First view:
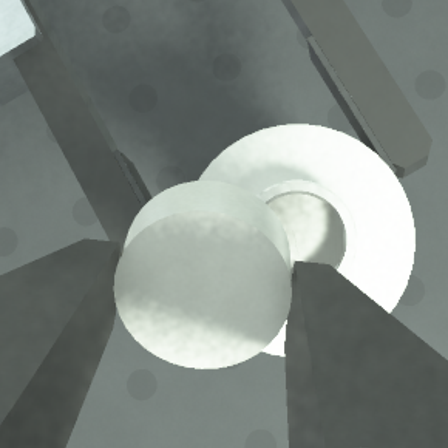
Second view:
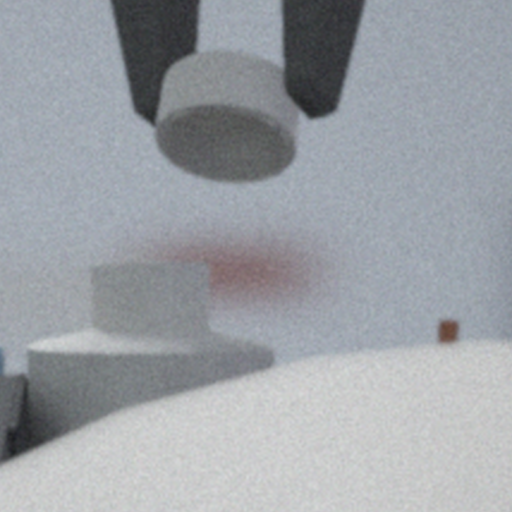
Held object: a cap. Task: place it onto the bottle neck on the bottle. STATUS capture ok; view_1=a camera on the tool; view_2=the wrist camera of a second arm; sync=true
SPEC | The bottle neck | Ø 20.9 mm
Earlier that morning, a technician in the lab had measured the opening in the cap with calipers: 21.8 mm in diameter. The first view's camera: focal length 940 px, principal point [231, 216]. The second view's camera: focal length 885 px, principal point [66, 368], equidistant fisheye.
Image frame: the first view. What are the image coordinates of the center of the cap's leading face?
[207, 256]
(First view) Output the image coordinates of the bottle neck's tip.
[297, 240]
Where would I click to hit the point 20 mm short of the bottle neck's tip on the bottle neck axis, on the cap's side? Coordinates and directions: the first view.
[297, 239]
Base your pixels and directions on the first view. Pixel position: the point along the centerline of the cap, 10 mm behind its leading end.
[203, 287]
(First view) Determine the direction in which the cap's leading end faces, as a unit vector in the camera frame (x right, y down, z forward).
[0.04, -0.40, 0.92]
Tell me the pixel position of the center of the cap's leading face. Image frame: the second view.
[225, 146]
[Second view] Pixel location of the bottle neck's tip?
[150, 263]
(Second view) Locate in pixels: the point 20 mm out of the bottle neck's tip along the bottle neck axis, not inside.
[148, 152]
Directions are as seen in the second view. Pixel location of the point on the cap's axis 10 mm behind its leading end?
[230, 101]
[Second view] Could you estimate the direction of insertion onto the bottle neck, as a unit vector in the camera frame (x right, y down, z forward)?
[0.01, 1.00, 0.08]
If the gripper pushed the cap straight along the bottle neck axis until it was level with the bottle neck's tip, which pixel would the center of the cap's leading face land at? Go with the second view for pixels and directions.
[227, 262]
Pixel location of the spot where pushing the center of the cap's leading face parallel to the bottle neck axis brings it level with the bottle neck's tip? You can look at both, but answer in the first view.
[218, 255]
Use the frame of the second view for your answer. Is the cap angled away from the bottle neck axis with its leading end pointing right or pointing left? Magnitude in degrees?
left, 8°
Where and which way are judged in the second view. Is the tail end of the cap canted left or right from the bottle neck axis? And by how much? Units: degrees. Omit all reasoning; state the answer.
right, 8°
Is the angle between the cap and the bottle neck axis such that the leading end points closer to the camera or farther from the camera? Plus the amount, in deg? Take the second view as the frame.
closer, 24°
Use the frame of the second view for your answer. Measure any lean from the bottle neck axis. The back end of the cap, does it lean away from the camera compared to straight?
Yes
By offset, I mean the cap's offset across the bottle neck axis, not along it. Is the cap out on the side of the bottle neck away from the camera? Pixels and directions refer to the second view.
No
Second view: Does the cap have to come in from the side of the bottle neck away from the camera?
No
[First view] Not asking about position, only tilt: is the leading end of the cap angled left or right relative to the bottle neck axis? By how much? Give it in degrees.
left, 1°
